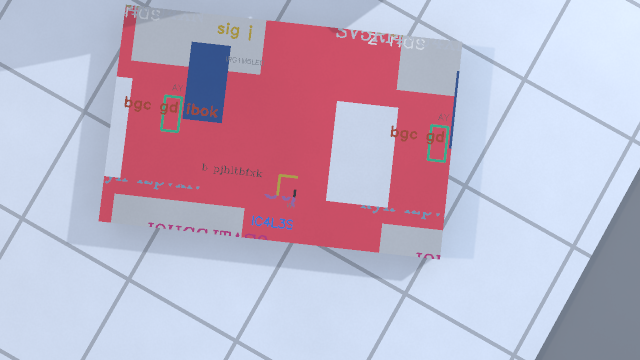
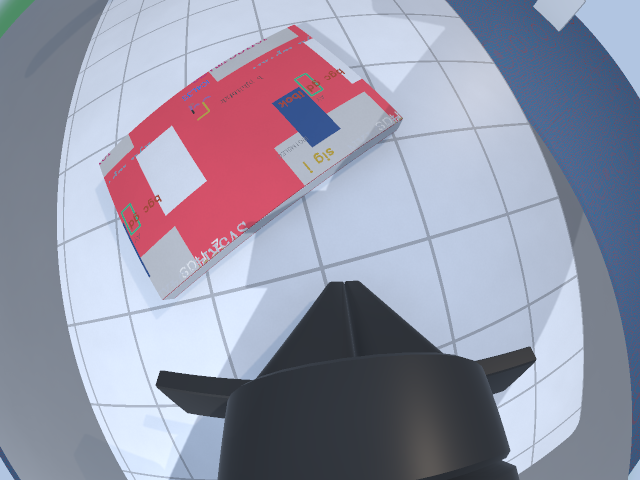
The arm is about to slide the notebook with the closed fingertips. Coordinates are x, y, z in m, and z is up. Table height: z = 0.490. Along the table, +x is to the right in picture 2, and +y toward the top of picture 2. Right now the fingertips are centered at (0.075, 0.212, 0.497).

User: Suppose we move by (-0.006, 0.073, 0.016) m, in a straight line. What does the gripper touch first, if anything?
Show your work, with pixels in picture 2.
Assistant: Path of the gripper's tip: (343, 284) to (329, 101)
Height above the table: 0.007 m to 0.023 m
Nothing is in the way.
Answer: Nothing

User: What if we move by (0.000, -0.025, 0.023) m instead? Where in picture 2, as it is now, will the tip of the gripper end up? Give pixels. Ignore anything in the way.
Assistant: (349, 362)

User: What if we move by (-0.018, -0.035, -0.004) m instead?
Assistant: (301, 364)
